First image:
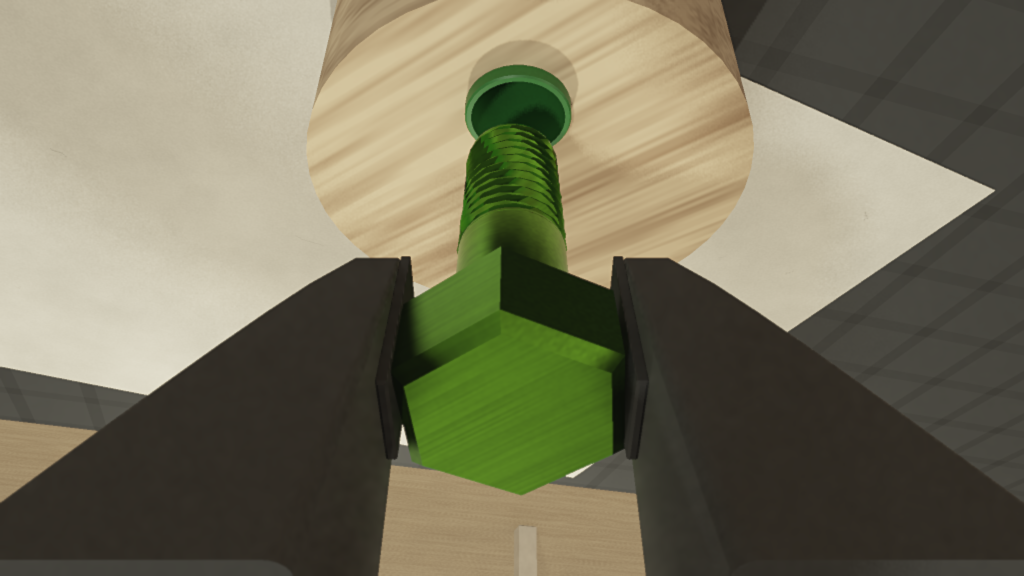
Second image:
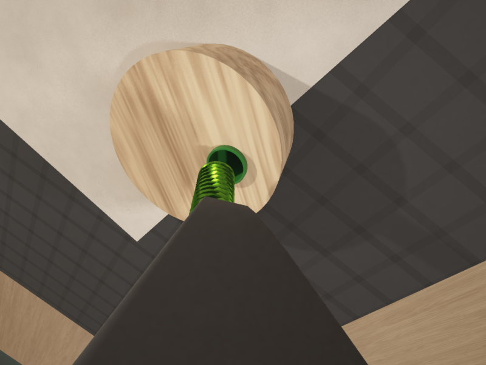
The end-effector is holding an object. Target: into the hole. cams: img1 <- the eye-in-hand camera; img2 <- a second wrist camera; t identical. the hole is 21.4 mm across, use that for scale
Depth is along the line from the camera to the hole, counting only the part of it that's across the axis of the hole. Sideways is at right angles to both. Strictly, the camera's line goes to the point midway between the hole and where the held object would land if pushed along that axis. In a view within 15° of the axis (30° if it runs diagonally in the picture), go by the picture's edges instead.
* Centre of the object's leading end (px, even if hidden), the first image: (512, 163)
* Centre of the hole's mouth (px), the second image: (225, 167)
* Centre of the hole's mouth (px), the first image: (518, 119)
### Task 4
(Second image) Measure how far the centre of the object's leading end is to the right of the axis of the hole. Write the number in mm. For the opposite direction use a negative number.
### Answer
-0.8
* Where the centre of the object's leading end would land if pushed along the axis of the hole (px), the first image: (512, 120)
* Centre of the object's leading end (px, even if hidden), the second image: (216, 176)
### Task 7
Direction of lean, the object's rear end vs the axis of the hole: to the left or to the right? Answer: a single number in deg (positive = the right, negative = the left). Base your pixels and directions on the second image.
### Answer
17.4
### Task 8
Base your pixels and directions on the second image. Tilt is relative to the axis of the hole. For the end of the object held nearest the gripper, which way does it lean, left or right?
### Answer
right
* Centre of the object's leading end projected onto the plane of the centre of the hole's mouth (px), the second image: (225, 165)
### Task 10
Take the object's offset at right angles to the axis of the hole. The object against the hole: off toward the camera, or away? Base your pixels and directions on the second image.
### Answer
toward the camera
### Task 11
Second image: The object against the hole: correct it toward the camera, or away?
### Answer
away
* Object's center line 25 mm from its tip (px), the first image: (512, 224)
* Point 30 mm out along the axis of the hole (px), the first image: (518, 220)
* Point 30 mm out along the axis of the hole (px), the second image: (204, 194)
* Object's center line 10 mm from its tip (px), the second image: (215, 187)
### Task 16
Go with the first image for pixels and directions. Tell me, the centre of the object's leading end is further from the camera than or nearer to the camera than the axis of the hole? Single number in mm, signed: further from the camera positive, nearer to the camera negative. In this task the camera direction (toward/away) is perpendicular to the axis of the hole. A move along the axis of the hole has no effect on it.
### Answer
0.4
